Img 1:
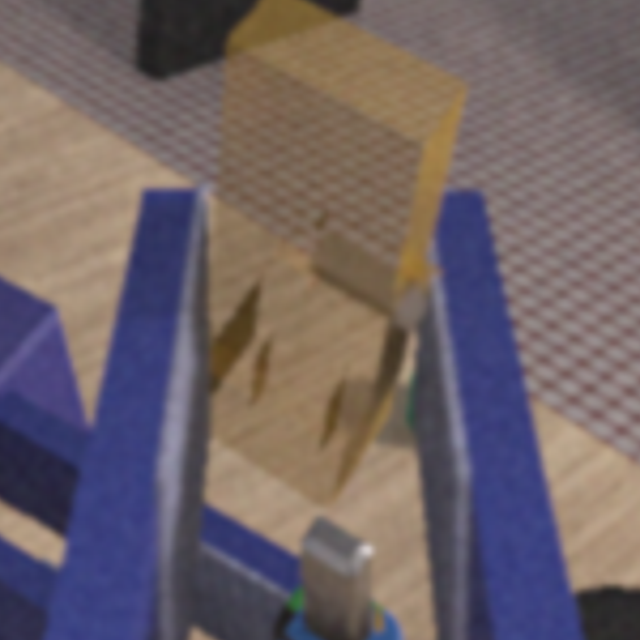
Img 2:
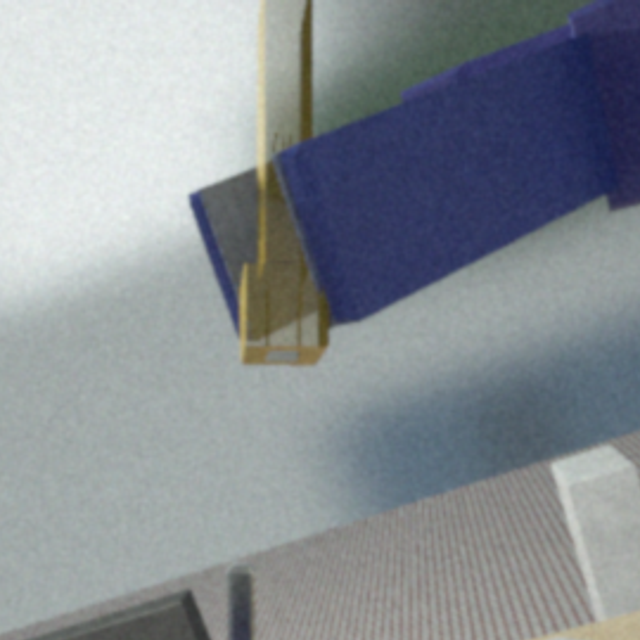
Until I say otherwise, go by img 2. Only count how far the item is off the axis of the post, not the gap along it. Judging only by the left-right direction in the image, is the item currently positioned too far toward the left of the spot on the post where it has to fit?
No

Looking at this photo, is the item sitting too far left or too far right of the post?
It's sitting too far right.

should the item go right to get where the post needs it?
no

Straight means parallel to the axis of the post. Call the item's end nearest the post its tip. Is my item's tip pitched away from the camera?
No.

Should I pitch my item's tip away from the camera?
Yes.
